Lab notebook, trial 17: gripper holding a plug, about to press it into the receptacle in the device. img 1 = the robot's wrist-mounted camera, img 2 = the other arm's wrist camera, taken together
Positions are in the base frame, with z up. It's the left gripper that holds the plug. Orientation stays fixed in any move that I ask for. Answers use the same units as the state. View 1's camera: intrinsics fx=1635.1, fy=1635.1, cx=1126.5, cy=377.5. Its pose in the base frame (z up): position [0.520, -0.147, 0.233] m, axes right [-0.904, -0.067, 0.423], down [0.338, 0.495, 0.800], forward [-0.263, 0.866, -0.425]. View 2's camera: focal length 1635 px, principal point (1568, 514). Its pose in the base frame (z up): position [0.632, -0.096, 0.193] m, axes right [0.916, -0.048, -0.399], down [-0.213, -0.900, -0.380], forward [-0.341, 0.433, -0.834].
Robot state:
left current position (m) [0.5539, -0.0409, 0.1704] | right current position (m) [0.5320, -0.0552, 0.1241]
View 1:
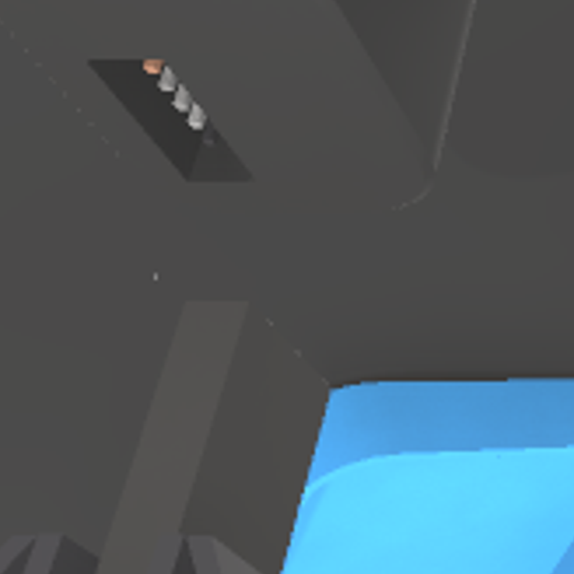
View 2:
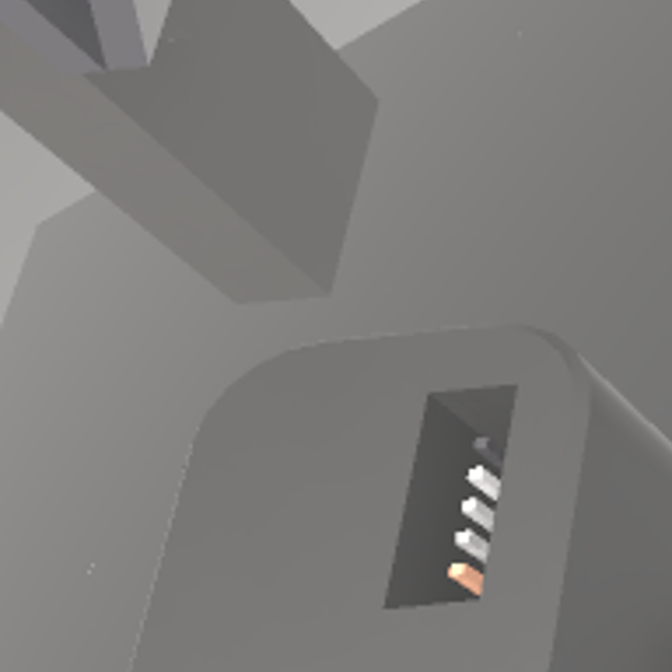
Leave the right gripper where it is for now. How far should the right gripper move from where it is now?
[0.0000, 0.0000, 0.0000]
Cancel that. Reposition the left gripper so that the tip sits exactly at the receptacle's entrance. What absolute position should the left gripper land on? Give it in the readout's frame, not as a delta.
[0.5531, -0.0530, 0.1592]
